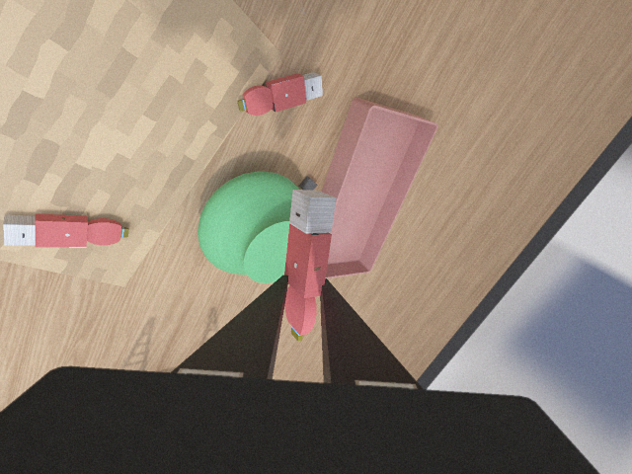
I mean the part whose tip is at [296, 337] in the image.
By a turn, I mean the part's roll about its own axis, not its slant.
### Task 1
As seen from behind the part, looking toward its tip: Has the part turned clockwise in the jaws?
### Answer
no
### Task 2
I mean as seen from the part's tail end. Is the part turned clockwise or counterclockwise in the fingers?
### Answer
counterclockwise
